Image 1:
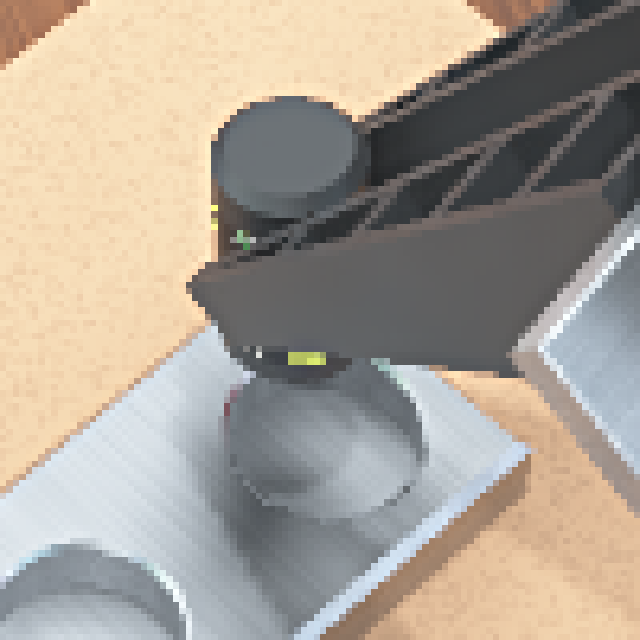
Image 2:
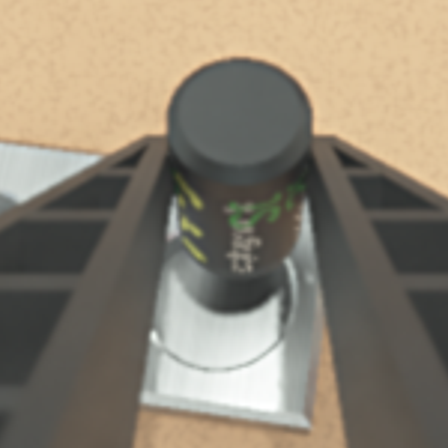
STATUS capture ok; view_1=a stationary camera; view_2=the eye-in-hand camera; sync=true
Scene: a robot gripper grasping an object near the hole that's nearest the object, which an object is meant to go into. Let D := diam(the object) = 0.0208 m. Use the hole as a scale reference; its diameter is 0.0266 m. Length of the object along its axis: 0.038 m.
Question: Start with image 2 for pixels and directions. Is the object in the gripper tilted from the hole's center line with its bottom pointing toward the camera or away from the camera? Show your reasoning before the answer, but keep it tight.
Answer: Bottom at (239, 226)
30 mm back along its center line: (239, 139)
If it were straight, that would be at (234, 160)
The difference has a component of 20.6 px away from the camera
At about 6.43 px/mm, that's 20.6 / 6.43 = 3.2 mm
Its tail end leans asin(3.2 / 30) = 6° that way, so its bottom points toward the camera
Final answer: Toward

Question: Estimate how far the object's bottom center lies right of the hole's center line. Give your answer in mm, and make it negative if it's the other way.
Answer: 5.2

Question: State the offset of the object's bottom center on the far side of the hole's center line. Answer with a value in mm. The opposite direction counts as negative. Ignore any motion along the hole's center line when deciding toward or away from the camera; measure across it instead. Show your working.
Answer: Image 2: bottom at (239, 226), hole at (218, 292)
Image 1: bottom at (296, 331), hole at (325, 430)
Let g be the gap along the axis, d the offset away from image 2's camera, and s the offset to the right in image 2
s ≈ 5.2 mm
In image 2 it looks 10.2 mm out along the axis: 0.26 g + 0.97 d - 0.05 s = 10.2
In image 1 it looks 12.8 mm out along the axis: 0.54 g + 0.32 d + 0.78 s = 12.8
Solving: g = 11.7 mm, d = 7.7 mm
Final answer: 7.7
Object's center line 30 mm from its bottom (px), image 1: (291, 185)
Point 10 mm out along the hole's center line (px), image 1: (329, 390)
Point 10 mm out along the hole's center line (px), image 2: (215, 277)
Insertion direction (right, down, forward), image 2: [0.03, 0.40, 0.92]
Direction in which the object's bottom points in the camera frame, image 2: [0.00, 0.50, 0.87]
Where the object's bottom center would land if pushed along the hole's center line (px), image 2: (241, 246)
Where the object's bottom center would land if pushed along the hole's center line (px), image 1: (291, 378)
